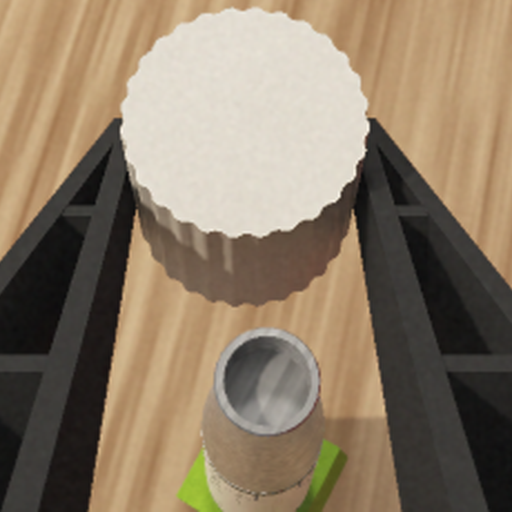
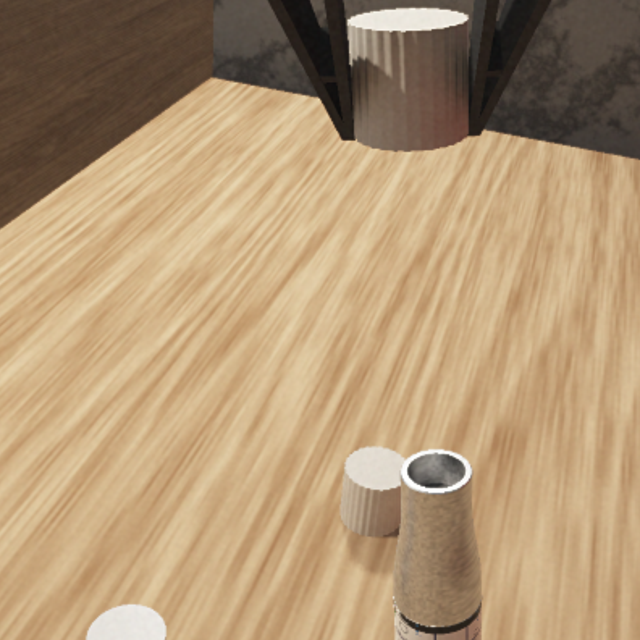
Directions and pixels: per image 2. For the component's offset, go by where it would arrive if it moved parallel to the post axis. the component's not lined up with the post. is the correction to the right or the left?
to the right

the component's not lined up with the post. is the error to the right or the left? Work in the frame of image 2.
to the left

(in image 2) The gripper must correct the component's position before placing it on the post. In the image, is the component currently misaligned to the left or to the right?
To the left
